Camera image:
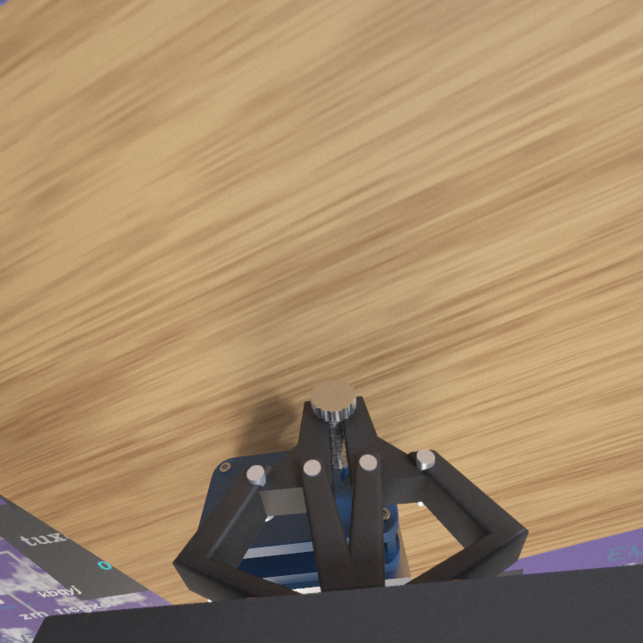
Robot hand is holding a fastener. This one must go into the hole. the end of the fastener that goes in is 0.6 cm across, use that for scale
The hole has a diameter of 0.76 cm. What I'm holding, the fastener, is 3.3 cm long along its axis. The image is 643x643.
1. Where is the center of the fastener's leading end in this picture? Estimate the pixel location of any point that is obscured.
[340, 462]
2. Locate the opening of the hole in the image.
[350, 475]
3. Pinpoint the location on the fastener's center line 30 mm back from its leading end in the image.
[333, 402]
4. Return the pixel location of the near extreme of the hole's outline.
[351, 484]
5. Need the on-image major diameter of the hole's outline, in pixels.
20 px
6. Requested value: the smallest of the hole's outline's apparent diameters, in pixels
18 px
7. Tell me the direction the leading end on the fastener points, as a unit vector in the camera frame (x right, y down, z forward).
[0.10, 0.86, 0.50]
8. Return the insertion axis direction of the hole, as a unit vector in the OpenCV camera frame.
[0.14, 0.86, 0.49]
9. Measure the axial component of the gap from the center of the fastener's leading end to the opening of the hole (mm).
8.9 mm
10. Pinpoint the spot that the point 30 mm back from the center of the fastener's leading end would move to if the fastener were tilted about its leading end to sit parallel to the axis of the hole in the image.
[329, 401]
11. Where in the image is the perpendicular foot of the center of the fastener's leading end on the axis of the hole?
[347, 459]
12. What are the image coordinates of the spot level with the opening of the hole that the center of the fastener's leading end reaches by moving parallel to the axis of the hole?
[342, 478]
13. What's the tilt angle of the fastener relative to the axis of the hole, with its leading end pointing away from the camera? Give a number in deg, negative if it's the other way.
1
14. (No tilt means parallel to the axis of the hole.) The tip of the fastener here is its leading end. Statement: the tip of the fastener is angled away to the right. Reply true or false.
false
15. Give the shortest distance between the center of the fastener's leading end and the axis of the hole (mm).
3.1 mm
